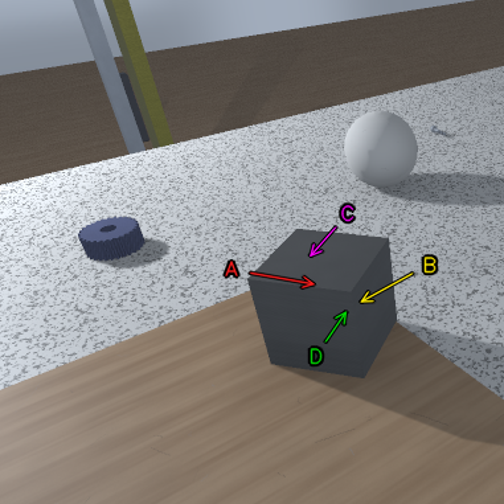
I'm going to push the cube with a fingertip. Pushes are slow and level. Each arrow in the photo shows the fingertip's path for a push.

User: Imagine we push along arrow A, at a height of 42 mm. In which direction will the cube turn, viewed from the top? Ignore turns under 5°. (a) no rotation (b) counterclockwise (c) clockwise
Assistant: a
